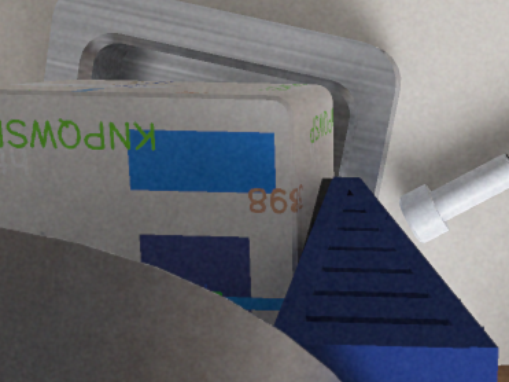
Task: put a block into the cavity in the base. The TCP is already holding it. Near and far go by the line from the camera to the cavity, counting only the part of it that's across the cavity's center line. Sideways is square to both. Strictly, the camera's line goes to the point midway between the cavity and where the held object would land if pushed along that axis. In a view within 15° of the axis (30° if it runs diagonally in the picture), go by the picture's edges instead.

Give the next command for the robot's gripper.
Tilt the block's tail end 3° nearer to the camera, pivoting on its leading end. Twist it 11° clockwise, as seen from its tail end. Move the block 4.1 mm toward the top of the picture and 5.2 mm further from the camera. Then guide it straight in.
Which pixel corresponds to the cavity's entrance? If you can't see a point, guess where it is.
(203, 193)
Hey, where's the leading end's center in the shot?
(201, 217)
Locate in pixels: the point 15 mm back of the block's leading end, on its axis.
(170, 237)
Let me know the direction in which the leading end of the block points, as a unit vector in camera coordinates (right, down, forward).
[0.02, -0.20, 0.98]
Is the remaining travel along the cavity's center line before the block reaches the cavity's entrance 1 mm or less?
no
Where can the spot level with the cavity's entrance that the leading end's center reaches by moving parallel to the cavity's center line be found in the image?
(233, 198)
